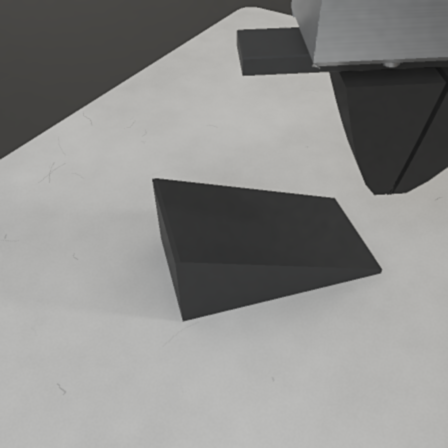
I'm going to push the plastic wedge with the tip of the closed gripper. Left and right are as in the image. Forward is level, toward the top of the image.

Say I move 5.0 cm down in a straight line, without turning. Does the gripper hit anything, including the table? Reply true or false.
true
